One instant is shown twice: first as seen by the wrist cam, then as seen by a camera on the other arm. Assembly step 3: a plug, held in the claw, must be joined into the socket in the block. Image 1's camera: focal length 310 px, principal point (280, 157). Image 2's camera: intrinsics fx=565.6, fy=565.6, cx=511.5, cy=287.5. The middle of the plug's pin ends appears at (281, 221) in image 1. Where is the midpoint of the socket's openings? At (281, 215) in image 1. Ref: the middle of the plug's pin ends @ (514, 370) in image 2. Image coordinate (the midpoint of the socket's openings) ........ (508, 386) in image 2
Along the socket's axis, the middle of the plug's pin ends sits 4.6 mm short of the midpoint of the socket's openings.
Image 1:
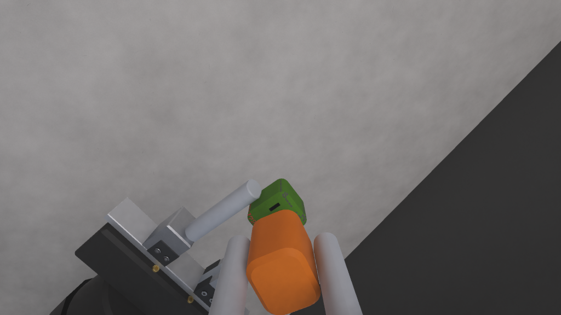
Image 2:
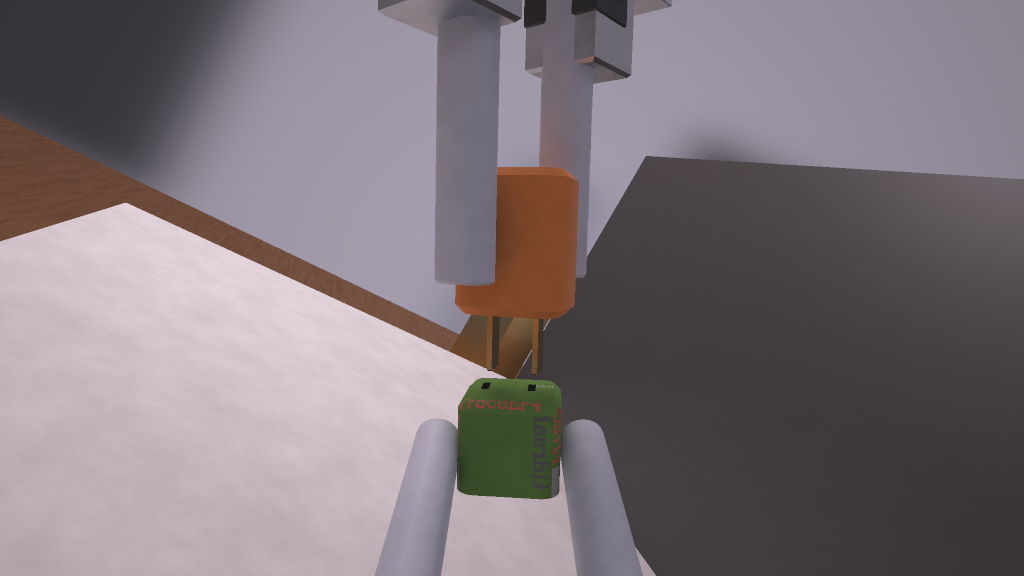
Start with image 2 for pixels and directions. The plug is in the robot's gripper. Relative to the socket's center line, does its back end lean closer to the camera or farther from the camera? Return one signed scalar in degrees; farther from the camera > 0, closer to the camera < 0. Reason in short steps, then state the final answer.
If it were straight, the plug would be seen about 77° from end-on
It's seen about 77° from end-on
Its back end leans 77 - 77 = 0°
Answer: 0
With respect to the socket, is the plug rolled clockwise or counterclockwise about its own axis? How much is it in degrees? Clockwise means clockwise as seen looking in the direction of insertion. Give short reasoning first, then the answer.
Across its tip, its midline runs from (489, 368) to (539, 373)
Matched to the socket, that would run from (488, 369) to (540, 371)
So it's rolled about 12° clockwise
Answer: 12° clockwise
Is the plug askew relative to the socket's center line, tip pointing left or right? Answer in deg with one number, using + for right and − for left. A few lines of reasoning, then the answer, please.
Tip at (514, 370)
50 mm back along its center line: (519, 186)
If it were straight, that would be at (519, 186)
The difference has a component of 0.0 px right
At about 3.75 px/mm, that's 0.0 / 3.75 = 0.0 mm
Its back end leans asin(0.0 / 50) = 0° that way
Answer: 0
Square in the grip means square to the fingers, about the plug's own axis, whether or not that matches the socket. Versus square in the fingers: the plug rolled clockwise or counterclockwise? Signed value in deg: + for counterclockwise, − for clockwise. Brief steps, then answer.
Across its tip, its midline runs from (489, 368) to (539, 373)
Square in the fingers, that would run from (494, 366) to (535, 375)
So it's rolled about 23° counterclockwise
Answer: 23
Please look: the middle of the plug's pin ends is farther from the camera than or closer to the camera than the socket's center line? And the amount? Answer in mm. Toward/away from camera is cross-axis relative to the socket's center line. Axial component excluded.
0.7 mm closer
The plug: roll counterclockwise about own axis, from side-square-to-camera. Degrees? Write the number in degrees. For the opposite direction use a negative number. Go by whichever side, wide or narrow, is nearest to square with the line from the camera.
-15
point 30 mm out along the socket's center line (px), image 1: (281, 243)
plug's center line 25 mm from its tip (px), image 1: (282, 246)
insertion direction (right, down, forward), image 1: [-0.01, -0.29, 0.96]
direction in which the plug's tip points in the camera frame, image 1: [-0.01, -0.29, 0.96]
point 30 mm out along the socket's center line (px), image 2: (511, 278)
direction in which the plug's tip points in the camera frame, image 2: [-0.02, 1.00, 0.09]
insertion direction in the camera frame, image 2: [-0.02, 1.00, 0.09]
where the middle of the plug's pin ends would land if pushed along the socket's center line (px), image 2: (514, 387)
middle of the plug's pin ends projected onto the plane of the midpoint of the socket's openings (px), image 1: (281, 217)
